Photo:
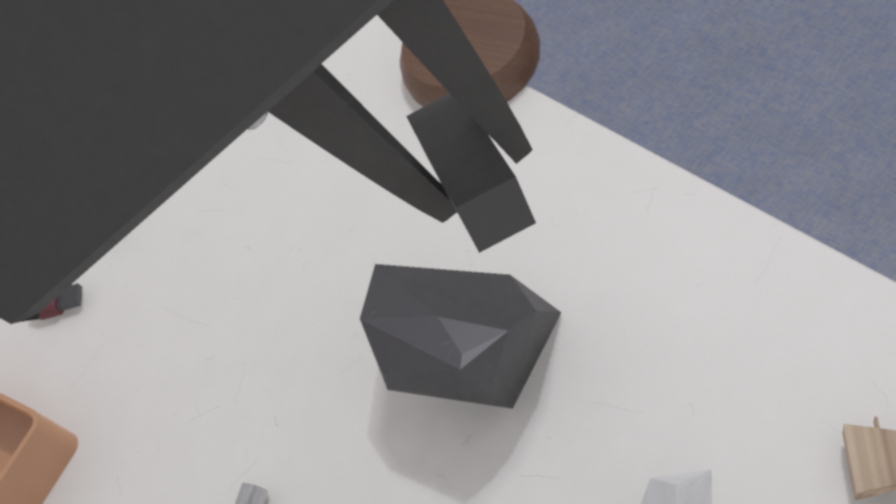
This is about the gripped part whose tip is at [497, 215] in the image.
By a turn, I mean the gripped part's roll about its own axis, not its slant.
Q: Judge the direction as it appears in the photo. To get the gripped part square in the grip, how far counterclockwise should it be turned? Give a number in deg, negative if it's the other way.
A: 15
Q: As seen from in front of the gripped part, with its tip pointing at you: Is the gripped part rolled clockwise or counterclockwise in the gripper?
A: clockwise
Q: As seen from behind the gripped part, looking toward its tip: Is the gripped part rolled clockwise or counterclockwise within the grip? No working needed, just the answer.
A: counterclockwise
